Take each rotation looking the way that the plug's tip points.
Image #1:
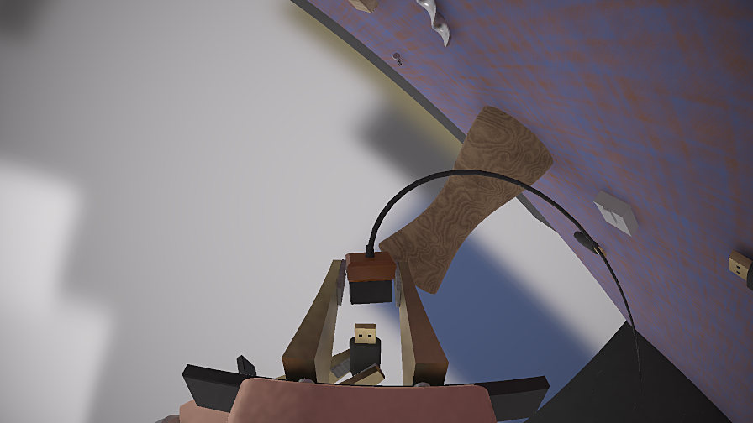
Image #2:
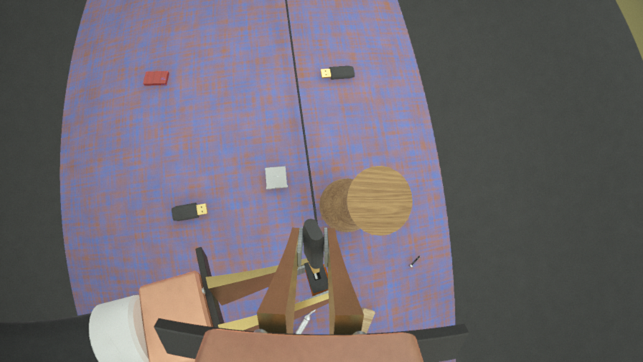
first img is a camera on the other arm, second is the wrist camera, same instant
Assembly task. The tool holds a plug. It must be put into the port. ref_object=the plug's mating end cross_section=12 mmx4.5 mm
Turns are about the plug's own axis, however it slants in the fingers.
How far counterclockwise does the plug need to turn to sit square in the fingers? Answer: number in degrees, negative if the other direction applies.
-24
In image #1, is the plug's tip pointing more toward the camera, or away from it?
Toward
